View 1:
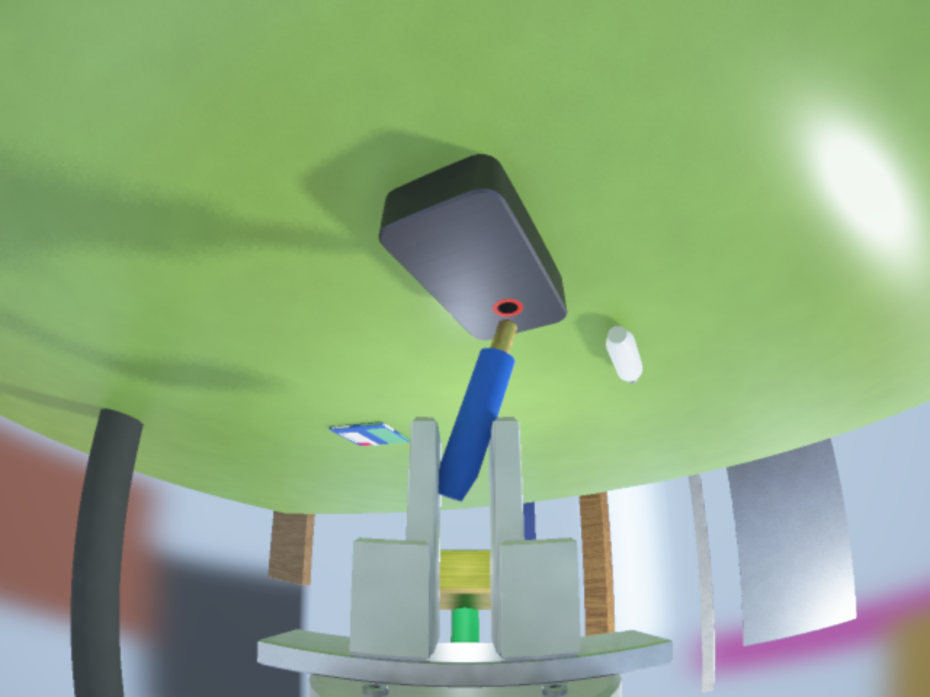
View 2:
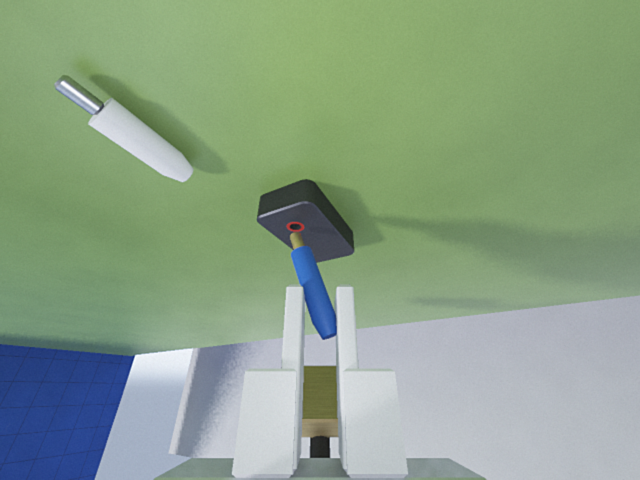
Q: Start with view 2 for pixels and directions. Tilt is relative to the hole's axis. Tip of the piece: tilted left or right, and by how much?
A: Left by 18°

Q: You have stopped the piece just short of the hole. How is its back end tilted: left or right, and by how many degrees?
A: Right, 18°

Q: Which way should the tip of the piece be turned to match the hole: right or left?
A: Right

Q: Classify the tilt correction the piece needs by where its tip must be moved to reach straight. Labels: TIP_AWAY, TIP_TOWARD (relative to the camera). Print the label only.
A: TIP_TOWARD
